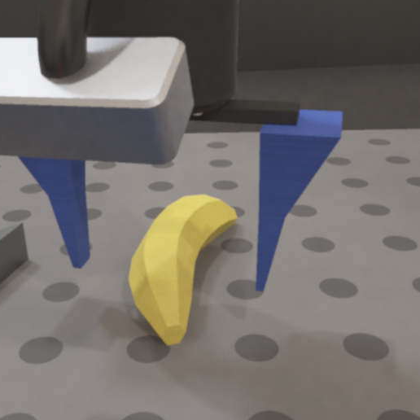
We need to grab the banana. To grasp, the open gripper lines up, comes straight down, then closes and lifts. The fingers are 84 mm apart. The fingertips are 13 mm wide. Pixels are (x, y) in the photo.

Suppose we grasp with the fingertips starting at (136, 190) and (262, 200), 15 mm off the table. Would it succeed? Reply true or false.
false
